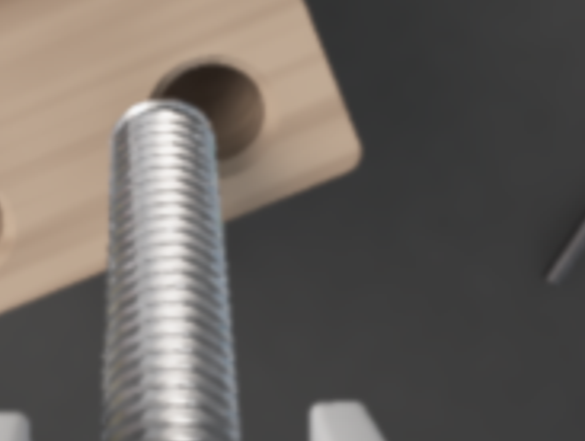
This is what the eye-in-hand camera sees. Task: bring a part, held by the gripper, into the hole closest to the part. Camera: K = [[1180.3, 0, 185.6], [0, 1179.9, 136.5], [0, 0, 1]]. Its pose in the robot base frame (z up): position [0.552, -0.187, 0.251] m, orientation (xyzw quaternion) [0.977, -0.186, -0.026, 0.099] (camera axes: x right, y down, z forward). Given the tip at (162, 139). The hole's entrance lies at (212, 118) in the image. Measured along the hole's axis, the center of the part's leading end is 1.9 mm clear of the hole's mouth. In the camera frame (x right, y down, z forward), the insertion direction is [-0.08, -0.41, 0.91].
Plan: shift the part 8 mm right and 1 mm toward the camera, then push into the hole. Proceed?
No. Swing the part's tail end 5 degrees right and 13 degrees toward the camera, pivoting on its tip. Then make that move, and push it straight in.
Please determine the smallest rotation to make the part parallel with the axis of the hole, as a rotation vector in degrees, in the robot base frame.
[-12, 7, 2]
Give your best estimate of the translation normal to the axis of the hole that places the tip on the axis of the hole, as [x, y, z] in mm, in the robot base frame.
[8.0, -0.6, -0.2]
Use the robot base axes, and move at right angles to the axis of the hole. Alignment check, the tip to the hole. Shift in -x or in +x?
+x
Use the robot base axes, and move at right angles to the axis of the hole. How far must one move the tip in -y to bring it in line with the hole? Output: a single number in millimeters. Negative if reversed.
1
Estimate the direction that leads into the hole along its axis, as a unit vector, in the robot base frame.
[-0.01, 0.23, -0.97]
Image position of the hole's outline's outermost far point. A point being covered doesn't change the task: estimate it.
(221, 167)
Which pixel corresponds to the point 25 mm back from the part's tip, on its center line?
(165, 254)
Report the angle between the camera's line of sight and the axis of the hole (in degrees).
24
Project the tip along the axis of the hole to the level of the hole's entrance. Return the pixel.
(161, 134)
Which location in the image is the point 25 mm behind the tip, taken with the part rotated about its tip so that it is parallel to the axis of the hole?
(174, 218)
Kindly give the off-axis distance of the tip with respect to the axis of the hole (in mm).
8
